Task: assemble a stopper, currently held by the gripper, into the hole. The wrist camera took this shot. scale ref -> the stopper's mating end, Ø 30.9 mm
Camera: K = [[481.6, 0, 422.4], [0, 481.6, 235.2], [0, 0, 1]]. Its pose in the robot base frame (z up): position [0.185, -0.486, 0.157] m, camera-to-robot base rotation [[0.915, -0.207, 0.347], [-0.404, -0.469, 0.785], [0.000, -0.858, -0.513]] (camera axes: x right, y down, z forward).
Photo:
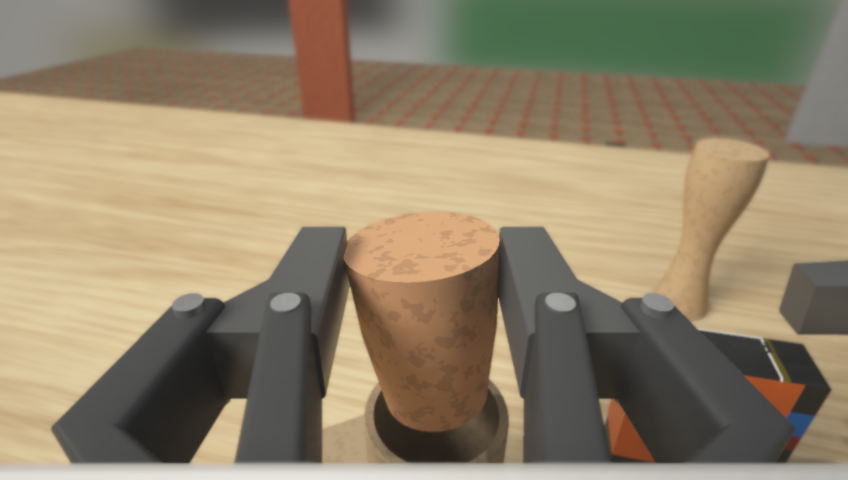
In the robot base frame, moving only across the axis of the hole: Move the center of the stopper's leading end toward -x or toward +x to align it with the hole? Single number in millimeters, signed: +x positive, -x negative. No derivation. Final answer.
-0.1
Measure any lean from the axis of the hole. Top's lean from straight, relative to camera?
5.3° away from the camera.
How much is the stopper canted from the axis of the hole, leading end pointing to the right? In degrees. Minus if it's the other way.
5.5
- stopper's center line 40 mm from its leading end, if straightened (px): (439, 255)
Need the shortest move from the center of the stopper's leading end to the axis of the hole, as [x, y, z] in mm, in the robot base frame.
[-0.1, -0.3, 0.0]
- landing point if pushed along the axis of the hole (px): (435, 409)
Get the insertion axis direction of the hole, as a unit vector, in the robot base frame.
[0.00, 0.00, -1.00]
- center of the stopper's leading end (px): (436, 391)
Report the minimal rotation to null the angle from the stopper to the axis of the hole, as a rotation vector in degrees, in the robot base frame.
[7, 3, 0]
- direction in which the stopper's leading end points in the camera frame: [0.09, 0.90, 0.43]
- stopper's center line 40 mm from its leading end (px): (421, 246)
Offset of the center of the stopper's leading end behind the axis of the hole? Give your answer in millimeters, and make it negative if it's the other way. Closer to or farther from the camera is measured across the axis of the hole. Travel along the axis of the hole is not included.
0.3
